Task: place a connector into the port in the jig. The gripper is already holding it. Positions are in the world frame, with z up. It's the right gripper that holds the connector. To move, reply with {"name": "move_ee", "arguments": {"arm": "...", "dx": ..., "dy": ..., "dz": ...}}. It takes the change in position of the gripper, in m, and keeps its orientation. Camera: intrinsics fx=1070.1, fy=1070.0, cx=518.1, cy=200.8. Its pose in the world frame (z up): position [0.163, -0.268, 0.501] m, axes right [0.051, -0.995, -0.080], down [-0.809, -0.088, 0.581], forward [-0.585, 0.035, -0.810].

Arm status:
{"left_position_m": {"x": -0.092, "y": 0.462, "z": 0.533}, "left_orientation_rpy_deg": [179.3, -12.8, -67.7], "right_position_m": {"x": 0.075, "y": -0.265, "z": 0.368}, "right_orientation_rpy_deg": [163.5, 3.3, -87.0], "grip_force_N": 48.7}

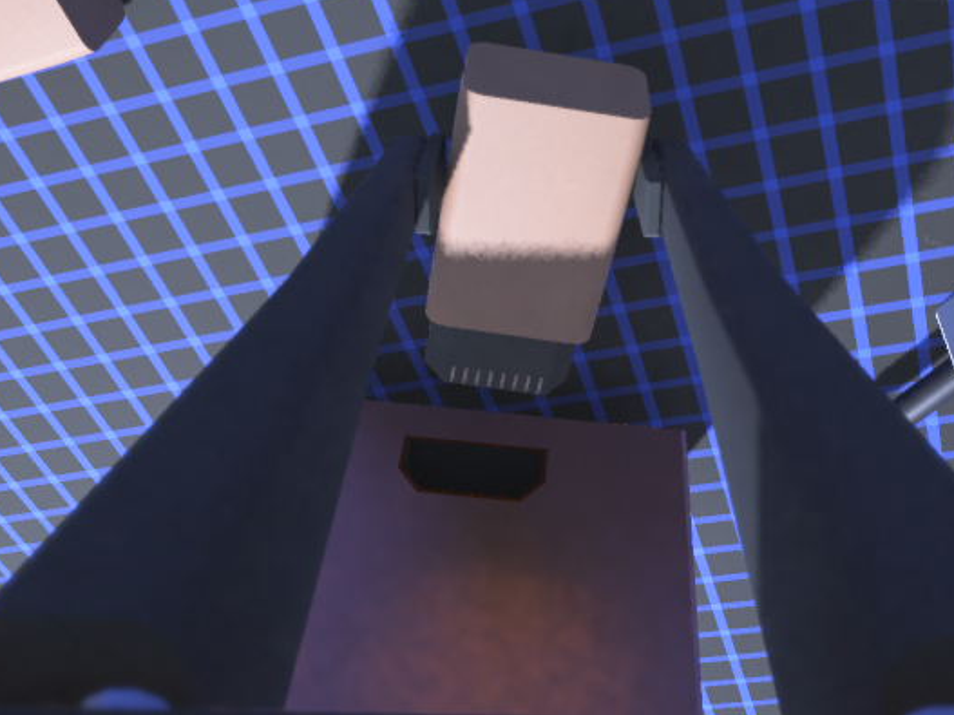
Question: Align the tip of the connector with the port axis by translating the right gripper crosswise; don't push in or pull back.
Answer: {"name": "move_ee", "arguments": {"arm": "right", "dx": 0.000, "dy": 0.003, "dz": 0.005}}
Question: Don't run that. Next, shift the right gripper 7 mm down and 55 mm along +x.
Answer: {"name": "move_ee", "arguments": {"arm": "right", "dx": 0.055, "dy": 0.000, "dz": -0.007}}
